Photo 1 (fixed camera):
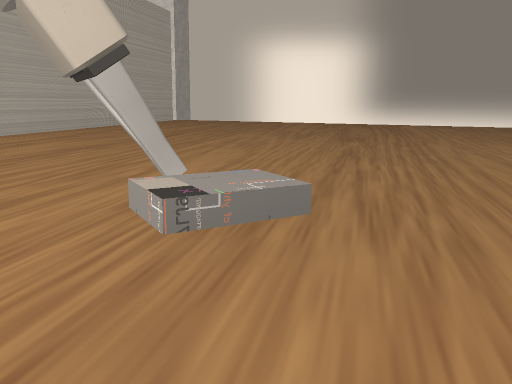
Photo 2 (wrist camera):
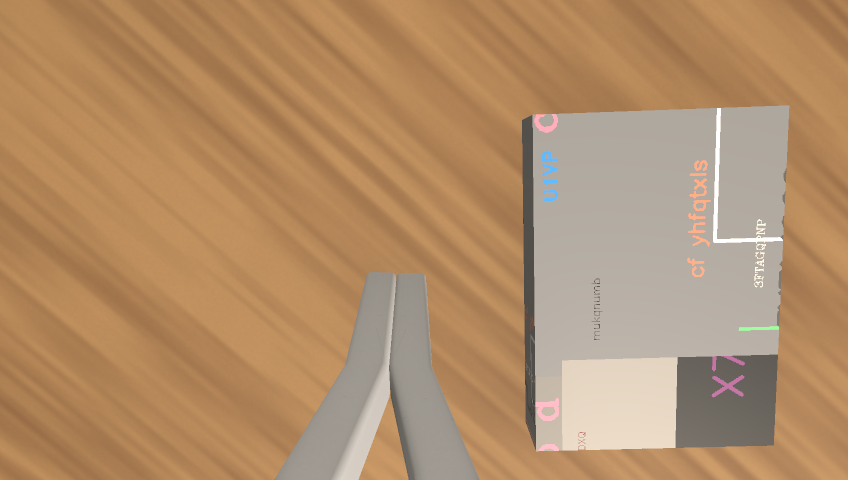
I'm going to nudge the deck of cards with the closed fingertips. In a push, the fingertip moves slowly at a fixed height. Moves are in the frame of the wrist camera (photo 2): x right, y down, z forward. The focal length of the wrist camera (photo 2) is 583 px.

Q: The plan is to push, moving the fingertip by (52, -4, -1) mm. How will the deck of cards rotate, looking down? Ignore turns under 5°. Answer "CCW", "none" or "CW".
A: none
